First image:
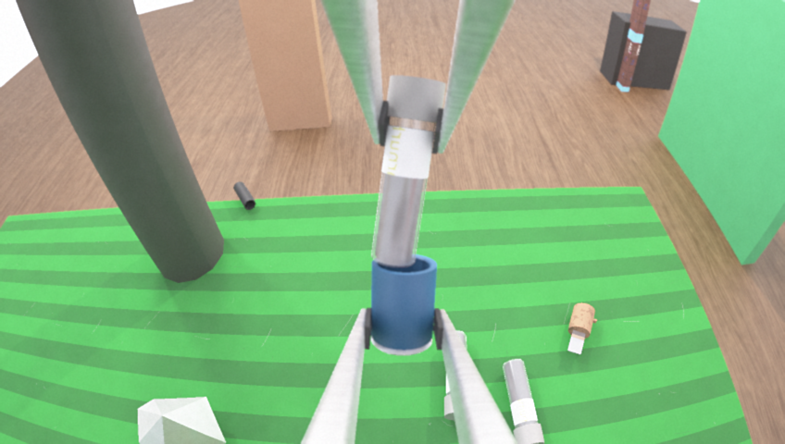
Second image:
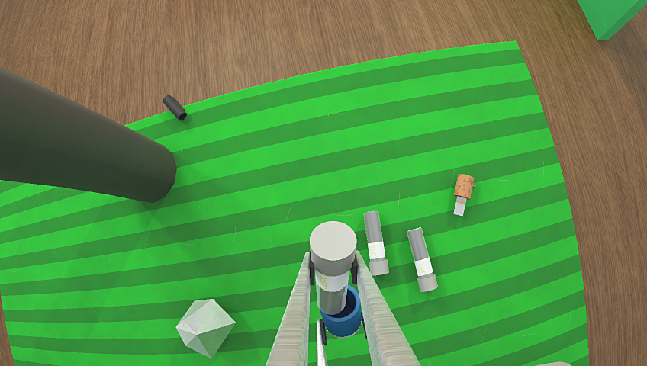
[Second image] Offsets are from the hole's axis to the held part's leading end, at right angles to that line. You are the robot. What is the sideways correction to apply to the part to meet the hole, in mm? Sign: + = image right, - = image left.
+4.5 mm
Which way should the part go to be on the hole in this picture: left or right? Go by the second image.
right
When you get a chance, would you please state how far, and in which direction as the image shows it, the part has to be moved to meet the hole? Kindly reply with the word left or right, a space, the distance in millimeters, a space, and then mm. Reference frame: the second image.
right 4.5 mm
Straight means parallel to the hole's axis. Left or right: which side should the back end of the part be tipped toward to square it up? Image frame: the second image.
Left
